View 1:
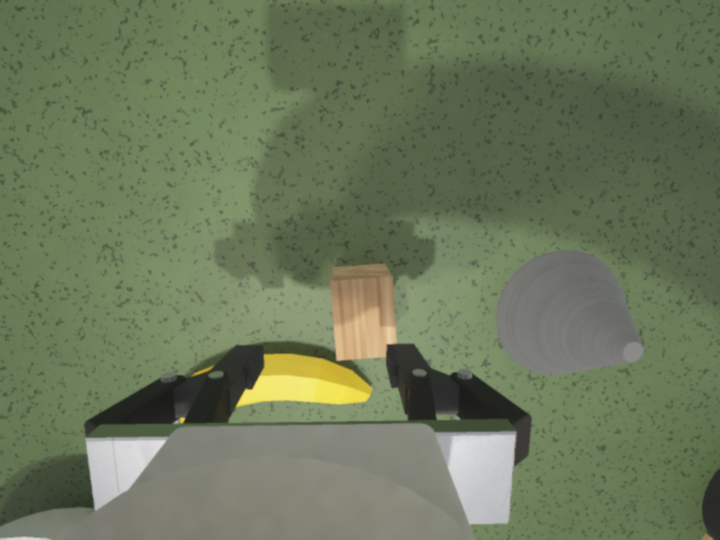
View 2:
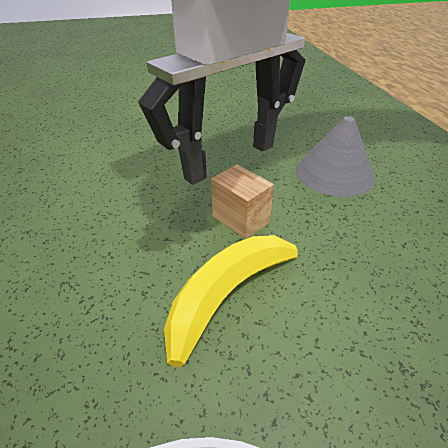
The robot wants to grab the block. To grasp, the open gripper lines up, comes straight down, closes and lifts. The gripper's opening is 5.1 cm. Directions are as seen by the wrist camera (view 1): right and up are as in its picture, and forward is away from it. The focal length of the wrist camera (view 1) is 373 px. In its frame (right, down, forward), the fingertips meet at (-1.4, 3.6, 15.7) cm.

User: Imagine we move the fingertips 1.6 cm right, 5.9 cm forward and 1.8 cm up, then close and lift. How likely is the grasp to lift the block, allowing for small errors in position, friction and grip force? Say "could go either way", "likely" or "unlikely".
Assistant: likely
